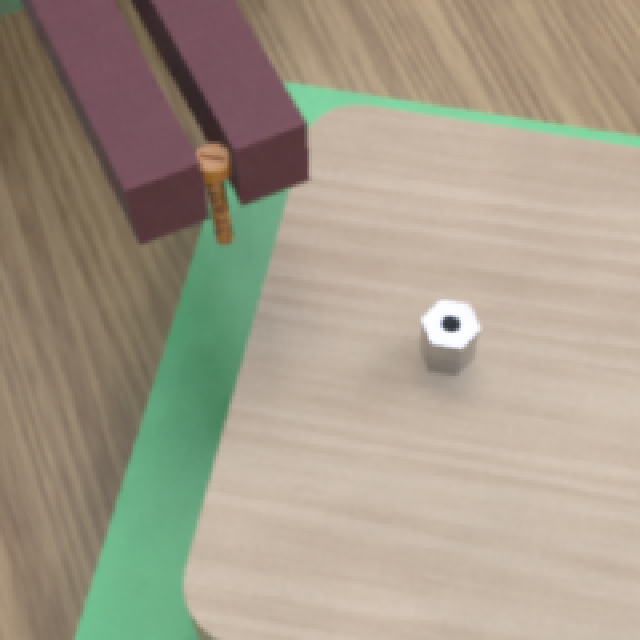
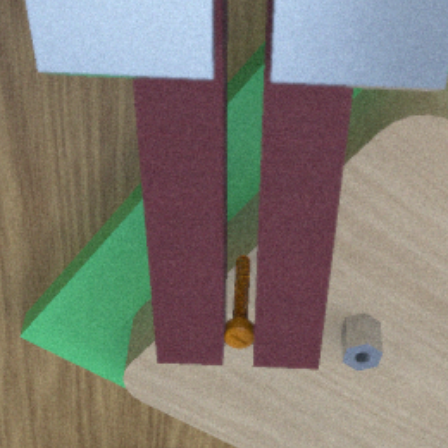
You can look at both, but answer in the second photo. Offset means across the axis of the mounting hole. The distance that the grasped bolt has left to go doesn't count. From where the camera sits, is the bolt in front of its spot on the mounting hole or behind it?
in front

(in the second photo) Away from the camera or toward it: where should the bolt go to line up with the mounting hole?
Away from it

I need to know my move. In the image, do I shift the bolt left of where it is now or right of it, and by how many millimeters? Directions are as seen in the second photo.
Right of it, 25.1 mm

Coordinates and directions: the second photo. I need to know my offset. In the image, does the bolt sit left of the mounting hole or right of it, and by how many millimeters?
Left of it, 25.1 mm

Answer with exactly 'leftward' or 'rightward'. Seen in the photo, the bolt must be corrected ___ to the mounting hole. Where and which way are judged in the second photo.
rightward
